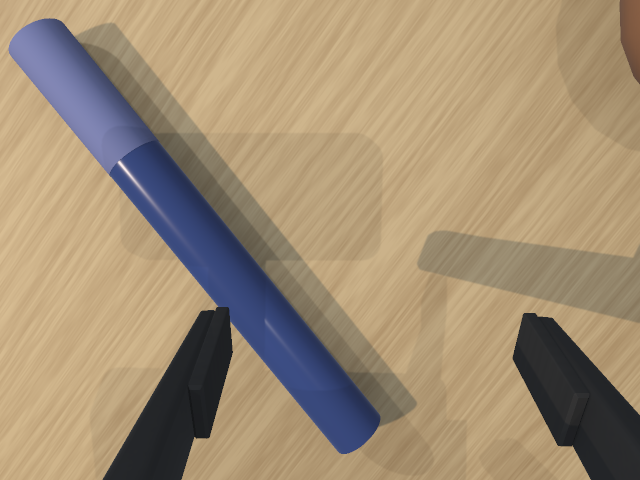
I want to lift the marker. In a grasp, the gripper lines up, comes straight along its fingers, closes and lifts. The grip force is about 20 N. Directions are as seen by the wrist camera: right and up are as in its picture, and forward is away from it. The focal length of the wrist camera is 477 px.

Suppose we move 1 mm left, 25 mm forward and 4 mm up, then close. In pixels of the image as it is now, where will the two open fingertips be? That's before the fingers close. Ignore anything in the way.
(245, 294) and (469, 299)

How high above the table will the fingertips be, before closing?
25 mm

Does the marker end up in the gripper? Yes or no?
No
